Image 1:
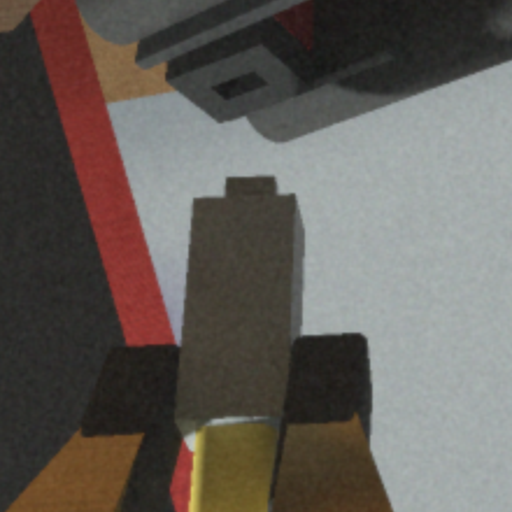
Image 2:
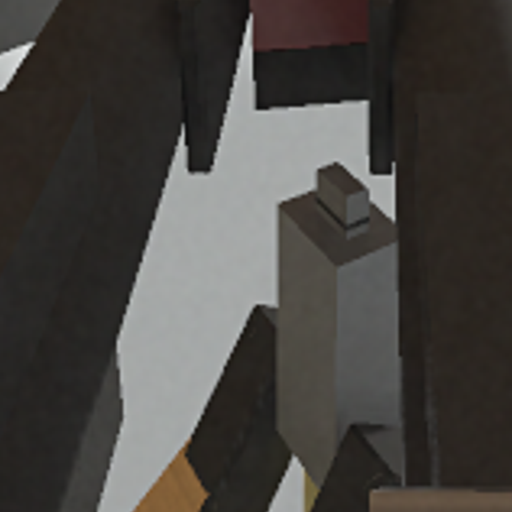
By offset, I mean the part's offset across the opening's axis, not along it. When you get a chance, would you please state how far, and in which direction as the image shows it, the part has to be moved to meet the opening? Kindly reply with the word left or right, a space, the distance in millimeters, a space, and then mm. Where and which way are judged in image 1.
left 2.0 mm
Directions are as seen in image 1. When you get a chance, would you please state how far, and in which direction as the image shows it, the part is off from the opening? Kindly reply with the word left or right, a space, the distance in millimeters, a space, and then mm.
right 2.0 mm
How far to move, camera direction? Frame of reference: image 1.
2.5 mm toward the camera.
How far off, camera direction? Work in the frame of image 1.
2.5 mm too far from the camera.
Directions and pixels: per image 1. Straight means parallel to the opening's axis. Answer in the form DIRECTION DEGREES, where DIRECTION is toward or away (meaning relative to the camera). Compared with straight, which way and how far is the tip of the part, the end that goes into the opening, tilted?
away 1.7
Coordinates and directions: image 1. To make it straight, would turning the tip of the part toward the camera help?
Yes
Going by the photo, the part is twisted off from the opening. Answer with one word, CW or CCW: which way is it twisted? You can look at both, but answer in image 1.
CW
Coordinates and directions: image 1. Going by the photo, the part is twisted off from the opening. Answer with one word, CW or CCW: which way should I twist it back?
CCW
